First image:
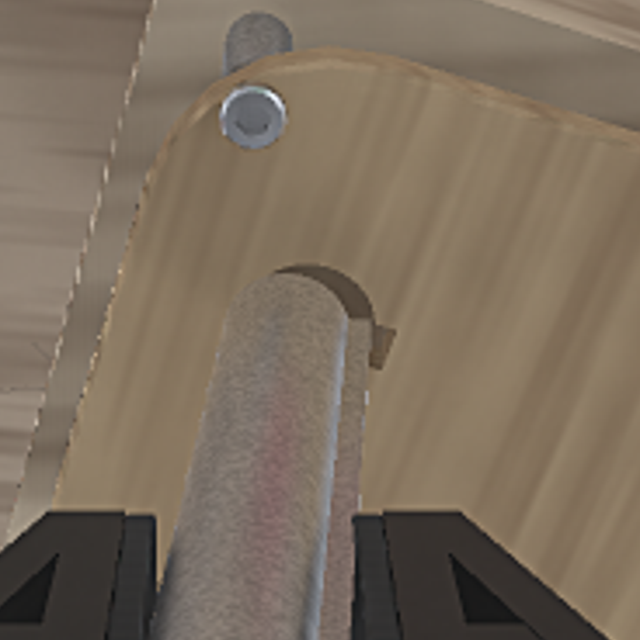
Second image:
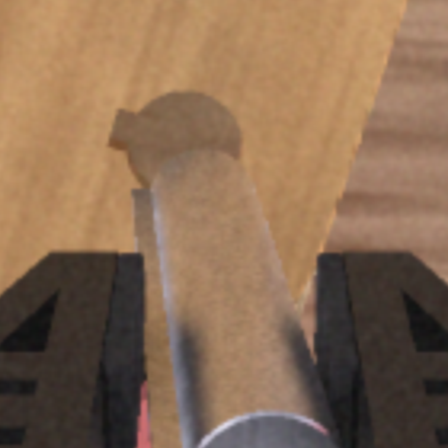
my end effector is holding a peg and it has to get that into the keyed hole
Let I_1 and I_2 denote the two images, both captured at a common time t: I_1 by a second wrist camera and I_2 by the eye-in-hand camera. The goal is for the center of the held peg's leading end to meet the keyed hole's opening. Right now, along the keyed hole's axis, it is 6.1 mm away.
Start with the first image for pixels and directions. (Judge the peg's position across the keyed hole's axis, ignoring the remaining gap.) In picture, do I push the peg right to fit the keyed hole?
Yes
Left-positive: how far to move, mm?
-1.4 mm
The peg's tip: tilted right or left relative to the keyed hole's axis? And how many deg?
right, 3 degrees
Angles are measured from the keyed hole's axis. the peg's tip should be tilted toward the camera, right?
yes
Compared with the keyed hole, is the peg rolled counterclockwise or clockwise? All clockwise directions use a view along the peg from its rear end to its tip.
counterclockwise
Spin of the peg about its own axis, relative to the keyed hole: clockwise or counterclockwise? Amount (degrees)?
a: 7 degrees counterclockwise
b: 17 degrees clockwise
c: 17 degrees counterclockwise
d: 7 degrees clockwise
c
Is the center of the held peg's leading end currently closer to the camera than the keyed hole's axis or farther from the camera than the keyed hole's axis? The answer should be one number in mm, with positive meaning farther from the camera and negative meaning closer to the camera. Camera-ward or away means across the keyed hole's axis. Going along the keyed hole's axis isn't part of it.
-2.7
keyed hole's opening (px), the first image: (306, 326)
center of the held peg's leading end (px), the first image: (286, 330)
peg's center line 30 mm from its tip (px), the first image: (248, 566)
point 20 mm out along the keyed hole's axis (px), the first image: (306, 469)
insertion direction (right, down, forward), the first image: [0.03, -0.53, 0.85]
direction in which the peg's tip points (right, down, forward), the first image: [0.08, -0.50, 0.86]
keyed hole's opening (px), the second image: (184, 148)
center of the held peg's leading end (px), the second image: (202, 199)
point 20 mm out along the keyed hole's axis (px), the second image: (184, 216)
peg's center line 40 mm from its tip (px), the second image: (251, 416)
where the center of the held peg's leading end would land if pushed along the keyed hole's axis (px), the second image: (201, 179)
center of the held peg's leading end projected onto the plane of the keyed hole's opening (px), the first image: (287, 292)
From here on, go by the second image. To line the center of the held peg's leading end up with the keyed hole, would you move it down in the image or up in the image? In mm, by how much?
up, 2.7 mm
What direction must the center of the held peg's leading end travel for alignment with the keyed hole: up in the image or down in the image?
up
